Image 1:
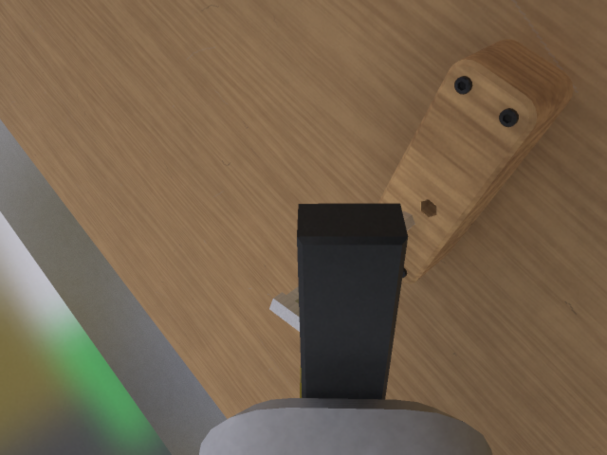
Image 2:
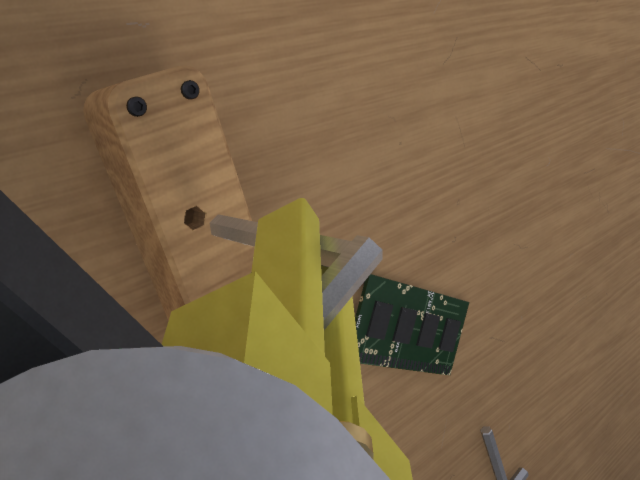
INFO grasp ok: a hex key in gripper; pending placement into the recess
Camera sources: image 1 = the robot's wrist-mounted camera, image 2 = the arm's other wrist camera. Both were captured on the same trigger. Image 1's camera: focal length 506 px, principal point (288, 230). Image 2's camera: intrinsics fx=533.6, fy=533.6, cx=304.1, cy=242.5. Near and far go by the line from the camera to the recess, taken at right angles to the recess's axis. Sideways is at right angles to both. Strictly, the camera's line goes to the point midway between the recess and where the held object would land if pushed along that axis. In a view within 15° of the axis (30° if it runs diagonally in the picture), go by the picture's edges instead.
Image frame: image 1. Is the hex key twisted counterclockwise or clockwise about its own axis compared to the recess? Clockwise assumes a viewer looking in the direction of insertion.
Counterclockwise
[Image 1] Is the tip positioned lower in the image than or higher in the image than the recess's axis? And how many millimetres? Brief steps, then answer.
Tip at (407, 219), recess at (428, 208)
Gap along the axis ≈ 9.8 mm
Pushed straight in, it lands at (427, 204)
Its miss has a component of 3.8 px up in the image
Scale that way ≈ 3.58 px/mm
Offset = 3.8 / 3.58 = 1.1 mm
=> Higher, 1.1 mm
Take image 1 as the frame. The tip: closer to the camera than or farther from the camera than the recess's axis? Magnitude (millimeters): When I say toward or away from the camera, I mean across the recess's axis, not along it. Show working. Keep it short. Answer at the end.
Image 1: tip at (407, 219), recess at (428, 208)
Image 2: tip at (219, 226), recess at (195, 218)
Let g be the gap along the axis, d the offset away from image 1's camera, and s the offset downward in image 1
s ≈ -1.1 mm
In image 1 it looks 6.0 mm out along the axis: 0.68 g + 0.73 d = 6.0
In image 2 it looks 0.5 mm across the axis (down is positive): -0.94 d + 0.34 s = 0.5
Solving: g = 9.8 mm, d = -0.9 mm
=> Closer, 0.9 mm
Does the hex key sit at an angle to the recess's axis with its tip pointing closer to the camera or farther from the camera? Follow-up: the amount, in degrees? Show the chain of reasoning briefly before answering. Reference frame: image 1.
Tip at (407, 219)
30 mm back along its center line: (333, 273)
If it were straight, that would be at (333, 273)
The difference has a component of 0.0 px closer to the camera
At about 2.37 px/mm, that's 0.0 / 2.37 = 0.0 mm
Its rear end leans asin(0.0 / 30) = 0° that way
=> 0°
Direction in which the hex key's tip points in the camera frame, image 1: [0.71, -0.44, 0.54]
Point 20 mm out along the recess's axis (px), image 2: (237, 227)
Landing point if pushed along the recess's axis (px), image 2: (199, 221)
